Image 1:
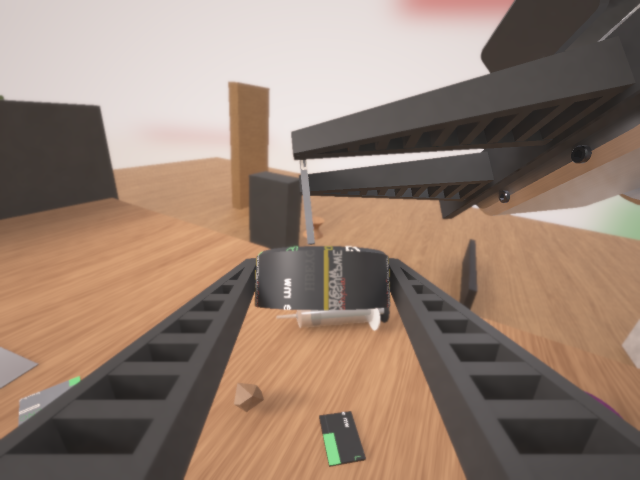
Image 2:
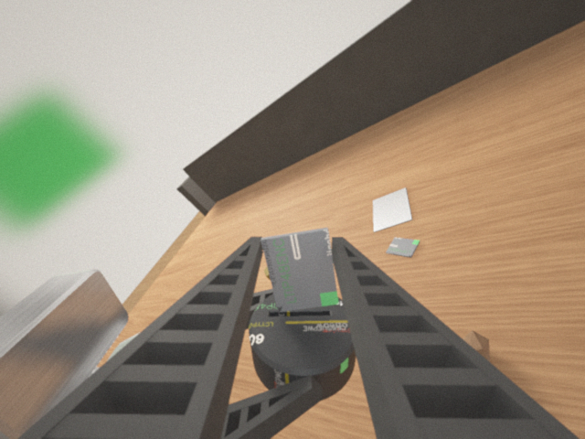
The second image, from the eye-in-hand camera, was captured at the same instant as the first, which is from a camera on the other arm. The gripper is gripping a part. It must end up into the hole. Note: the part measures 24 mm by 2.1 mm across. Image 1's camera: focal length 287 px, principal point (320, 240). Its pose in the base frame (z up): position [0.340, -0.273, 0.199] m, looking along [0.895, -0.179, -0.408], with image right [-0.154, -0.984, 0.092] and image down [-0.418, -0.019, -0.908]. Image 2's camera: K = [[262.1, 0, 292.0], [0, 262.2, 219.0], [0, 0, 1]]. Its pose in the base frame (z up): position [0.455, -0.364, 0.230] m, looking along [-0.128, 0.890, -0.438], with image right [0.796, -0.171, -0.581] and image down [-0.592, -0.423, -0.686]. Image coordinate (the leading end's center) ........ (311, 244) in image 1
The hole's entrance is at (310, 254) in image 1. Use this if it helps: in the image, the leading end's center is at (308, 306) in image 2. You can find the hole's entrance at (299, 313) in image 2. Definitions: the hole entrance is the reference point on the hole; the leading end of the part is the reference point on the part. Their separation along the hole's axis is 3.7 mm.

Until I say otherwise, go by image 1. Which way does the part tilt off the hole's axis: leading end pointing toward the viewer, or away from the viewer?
Away
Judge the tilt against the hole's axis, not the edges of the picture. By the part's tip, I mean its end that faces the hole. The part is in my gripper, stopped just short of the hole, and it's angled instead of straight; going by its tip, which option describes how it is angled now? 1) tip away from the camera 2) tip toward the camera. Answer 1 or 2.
1
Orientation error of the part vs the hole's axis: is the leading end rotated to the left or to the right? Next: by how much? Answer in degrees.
Right, 6°
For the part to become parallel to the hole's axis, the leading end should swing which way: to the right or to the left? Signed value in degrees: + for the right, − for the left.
-6
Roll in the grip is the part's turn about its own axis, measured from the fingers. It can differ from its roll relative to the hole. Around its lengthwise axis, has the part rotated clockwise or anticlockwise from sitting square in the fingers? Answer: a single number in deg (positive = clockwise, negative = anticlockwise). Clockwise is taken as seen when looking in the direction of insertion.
0
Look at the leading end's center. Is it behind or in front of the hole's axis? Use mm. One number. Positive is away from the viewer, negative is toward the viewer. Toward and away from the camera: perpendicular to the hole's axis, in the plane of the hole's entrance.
3.3
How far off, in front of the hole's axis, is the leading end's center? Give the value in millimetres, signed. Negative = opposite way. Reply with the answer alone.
-3.3
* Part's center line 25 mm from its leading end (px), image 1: (304, 171)
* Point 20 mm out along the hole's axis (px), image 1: (310, 195)
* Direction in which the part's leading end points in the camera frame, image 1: [0.10, 0.99, -0.02]
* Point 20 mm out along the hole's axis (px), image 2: (298, 273)
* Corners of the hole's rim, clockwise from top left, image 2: (270, 311), (329, 310), (330, 314), (269, 315)
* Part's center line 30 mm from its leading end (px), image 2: (295, 238)
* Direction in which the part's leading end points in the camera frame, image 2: [0.17, 0.92, 0.34]
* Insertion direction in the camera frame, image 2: [0.03, 0.90, 0.44]
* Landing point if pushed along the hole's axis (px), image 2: (308, 313)
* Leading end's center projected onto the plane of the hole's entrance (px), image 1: (311, 255)
